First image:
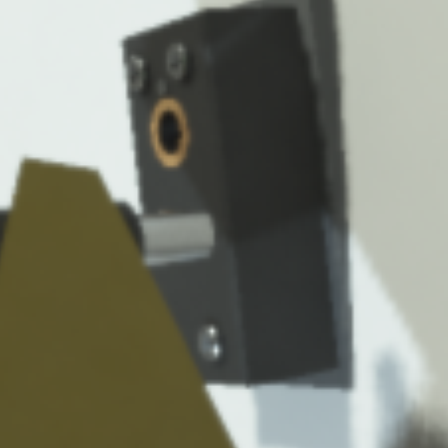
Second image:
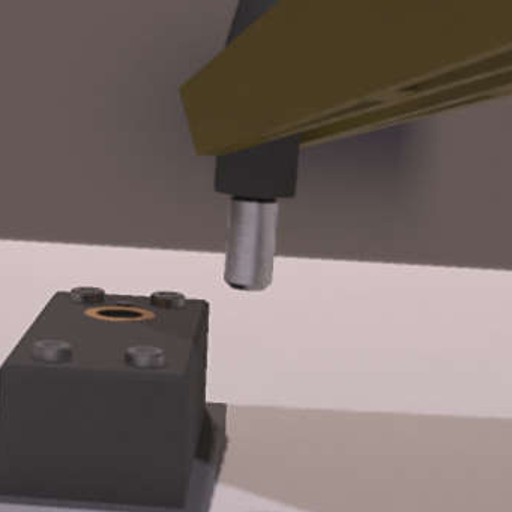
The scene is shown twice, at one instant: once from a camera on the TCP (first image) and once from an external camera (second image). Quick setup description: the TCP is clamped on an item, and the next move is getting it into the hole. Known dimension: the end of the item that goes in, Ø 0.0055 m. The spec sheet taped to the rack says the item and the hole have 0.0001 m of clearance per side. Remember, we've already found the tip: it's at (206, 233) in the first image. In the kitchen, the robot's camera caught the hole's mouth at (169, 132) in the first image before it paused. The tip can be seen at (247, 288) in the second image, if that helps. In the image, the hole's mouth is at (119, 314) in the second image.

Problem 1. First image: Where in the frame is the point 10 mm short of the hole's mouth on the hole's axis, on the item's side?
(99, 138)
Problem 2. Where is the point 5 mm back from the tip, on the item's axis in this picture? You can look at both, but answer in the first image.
(168, 237)
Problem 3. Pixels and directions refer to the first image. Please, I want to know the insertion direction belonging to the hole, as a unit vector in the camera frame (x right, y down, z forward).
[0.89, -0.04, 0.44]
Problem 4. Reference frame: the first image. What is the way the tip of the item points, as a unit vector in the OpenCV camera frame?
[0.88, -0.01, 0.47]
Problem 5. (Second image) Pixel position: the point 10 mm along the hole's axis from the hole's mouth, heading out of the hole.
(122, 233)
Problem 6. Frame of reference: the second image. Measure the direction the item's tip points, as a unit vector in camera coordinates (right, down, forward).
[-0.06, 0.99, 0.09]
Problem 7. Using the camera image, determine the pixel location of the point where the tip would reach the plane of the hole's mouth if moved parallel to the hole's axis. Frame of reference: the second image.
(244, 342)
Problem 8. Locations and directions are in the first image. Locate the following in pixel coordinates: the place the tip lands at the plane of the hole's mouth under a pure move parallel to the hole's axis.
(252, 227)
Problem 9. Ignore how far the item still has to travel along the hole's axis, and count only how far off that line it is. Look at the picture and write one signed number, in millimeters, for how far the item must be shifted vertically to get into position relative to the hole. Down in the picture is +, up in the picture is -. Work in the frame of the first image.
-12.3 mm
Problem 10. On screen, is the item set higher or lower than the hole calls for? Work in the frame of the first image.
lower
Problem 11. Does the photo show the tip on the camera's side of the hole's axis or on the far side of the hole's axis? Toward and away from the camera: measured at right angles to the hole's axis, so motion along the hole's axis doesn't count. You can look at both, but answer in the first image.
camera's side
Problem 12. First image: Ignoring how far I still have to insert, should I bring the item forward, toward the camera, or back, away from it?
I should bring it back.
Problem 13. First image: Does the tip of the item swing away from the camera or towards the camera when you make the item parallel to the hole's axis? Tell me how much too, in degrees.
towards, 2°
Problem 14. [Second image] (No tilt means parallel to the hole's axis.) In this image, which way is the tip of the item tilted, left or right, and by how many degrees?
Left, 2 degrees
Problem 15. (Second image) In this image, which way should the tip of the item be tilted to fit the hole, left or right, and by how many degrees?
Right, 2 degrees
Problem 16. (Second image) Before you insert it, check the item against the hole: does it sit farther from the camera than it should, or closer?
Closer
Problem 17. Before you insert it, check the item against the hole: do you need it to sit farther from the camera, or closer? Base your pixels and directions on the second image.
Farther
